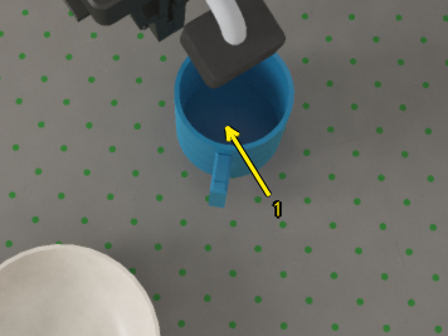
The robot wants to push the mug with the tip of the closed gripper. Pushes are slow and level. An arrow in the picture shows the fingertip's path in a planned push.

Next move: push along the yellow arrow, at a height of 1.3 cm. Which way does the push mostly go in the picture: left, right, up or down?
up

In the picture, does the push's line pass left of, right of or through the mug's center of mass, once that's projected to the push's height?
Through it

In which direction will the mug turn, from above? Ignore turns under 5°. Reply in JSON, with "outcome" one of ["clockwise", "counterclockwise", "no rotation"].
{"outcome": "no rotation"}
